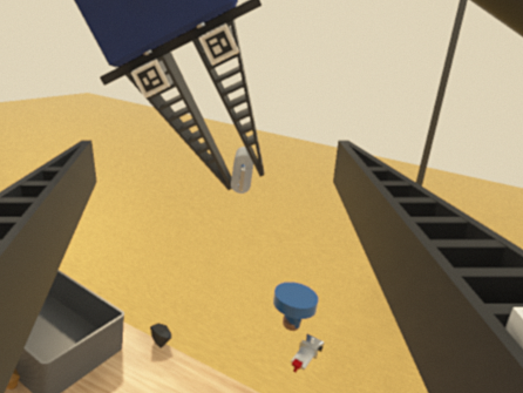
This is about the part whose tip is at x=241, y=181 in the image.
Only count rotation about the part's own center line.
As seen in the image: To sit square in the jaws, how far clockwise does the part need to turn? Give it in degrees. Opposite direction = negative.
-31.8
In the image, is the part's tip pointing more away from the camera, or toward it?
toward
